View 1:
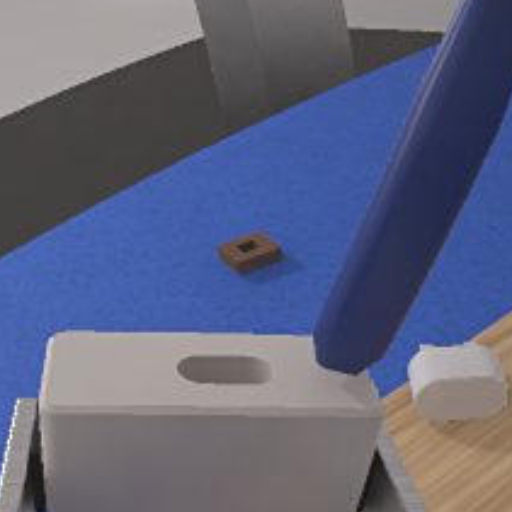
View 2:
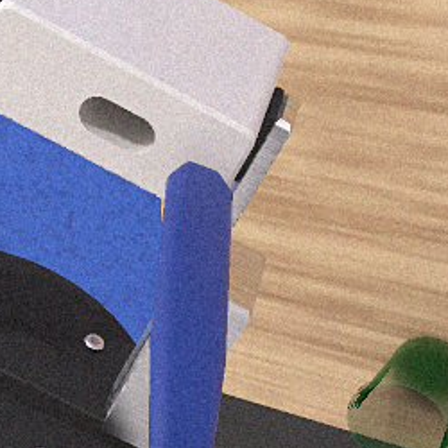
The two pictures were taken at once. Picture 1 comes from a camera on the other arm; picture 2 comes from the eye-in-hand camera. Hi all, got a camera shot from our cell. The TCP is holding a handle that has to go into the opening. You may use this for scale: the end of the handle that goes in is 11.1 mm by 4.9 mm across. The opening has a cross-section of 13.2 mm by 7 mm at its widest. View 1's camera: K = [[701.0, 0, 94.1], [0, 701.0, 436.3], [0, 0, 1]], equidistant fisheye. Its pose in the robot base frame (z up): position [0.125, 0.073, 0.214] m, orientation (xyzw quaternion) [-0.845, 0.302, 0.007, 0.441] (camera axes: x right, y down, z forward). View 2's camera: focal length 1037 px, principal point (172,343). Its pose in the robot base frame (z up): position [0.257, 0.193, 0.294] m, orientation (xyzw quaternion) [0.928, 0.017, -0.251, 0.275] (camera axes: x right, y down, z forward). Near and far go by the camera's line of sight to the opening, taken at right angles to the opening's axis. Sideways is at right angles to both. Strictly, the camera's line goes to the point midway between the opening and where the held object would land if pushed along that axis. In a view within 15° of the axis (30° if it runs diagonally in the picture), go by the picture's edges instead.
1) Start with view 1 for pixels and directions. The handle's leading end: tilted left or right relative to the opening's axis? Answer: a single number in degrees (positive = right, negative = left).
-14

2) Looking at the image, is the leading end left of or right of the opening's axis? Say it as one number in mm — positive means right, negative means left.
+14.8

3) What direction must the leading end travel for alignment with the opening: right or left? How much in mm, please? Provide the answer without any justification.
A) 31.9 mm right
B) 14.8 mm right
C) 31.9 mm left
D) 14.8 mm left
D

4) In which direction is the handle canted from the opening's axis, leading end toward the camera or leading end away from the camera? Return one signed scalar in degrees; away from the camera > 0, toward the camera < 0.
+1
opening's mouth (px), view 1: (226,369)
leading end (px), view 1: (337,365)
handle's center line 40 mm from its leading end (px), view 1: (465,94)
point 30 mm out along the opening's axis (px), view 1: (247,148)
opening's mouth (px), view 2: (117,125)
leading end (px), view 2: (200,172)
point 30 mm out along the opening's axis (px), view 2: (57,227)
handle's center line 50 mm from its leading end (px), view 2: (183,423)
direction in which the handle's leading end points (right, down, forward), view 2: [0.06, -0.76, 0.64]
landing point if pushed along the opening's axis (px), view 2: (201,169)
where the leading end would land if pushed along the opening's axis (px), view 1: (336,371)

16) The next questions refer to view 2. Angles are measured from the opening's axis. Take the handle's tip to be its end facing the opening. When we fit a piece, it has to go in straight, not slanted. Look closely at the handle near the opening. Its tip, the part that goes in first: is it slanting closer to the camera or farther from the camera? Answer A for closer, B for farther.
A

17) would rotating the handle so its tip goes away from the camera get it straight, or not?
yes
